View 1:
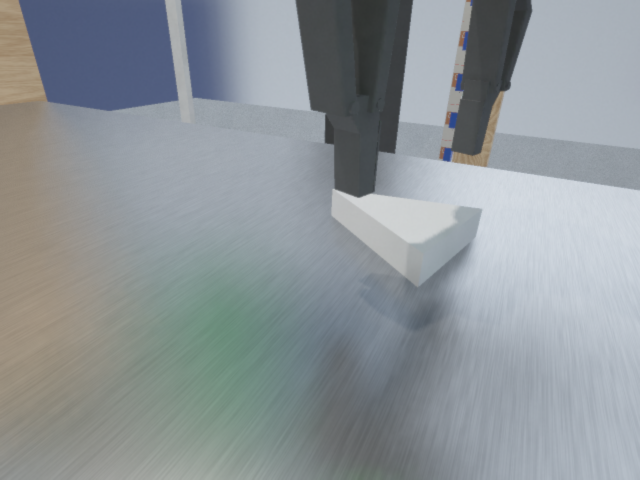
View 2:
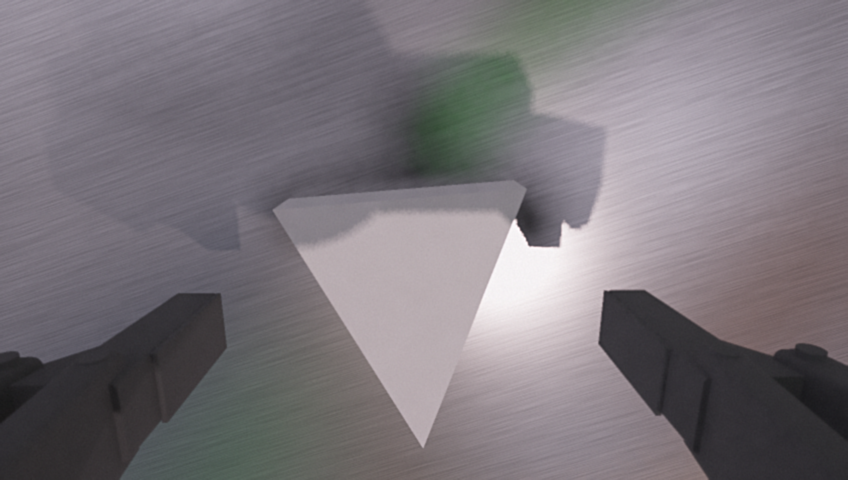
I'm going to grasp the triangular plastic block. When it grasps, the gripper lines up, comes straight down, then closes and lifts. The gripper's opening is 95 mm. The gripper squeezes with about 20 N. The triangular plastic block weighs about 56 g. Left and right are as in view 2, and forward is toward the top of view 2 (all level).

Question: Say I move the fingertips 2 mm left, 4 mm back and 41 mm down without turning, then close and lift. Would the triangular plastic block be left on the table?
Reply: No

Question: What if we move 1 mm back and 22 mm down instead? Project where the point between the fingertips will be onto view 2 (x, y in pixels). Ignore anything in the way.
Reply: (414, 290)

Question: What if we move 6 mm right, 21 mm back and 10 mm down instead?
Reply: (434, 373)
